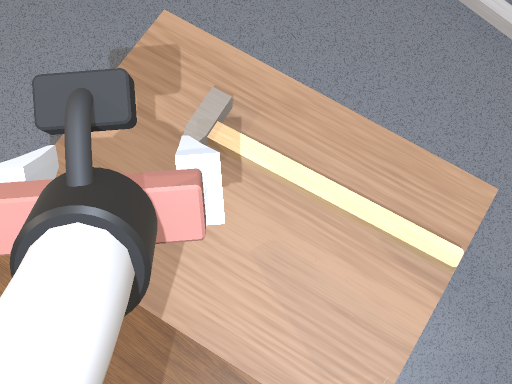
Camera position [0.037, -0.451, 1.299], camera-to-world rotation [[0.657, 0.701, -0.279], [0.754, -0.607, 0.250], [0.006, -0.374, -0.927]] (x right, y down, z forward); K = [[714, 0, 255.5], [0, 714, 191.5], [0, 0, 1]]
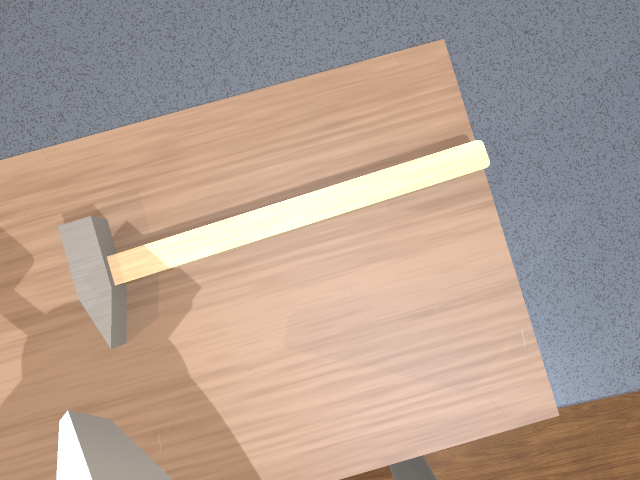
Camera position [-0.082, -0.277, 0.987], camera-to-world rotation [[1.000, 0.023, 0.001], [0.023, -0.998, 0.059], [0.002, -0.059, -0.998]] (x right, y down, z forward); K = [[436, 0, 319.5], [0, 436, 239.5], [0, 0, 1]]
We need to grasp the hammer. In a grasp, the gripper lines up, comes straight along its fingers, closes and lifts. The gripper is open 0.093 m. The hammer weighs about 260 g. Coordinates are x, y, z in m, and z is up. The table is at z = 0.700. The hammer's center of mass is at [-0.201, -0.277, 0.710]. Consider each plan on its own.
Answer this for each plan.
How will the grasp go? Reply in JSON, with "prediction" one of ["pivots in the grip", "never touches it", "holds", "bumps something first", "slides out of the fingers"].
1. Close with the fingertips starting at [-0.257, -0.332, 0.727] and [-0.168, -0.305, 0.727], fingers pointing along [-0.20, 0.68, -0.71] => {"prediction": "never touches it"}
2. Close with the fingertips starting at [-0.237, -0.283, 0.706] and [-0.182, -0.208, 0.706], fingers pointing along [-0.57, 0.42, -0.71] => {"prediction": "bumps something first"}
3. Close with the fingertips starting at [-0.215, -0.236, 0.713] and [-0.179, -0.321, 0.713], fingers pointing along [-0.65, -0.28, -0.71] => {"prediction": "holds"}
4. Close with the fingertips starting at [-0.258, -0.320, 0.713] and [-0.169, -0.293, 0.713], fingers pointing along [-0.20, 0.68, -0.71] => {"prediction": "holds"}
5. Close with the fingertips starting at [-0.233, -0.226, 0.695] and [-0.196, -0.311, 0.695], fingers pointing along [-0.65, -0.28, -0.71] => {"prediction": "bumps something first"}
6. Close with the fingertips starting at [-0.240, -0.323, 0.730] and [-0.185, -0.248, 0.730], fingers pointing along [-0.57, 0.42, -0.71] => {"prediction": "never touches it"}
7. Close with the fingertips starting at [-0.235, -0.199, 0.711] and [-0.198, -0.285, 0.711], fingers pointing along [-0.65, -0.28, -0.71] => {"prediction": "bumps something first"}
